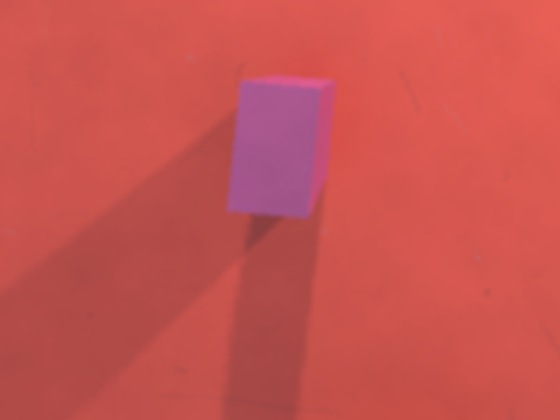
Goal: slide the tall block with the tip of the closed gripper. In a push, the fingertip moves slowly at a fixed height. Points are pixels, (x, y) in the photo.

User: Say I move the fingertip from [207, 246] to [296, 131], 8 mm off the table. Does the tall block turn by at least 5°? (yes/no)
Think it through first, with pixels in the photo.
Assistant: In the photo, it goes mostly up.
The center of mass is at [290, 135]. Projected to the push's height, it's at [300, 126].
The push's line passes through the center of mass.
Pushing up, through the center of mass, slides it with almost no turn.
Answer: no
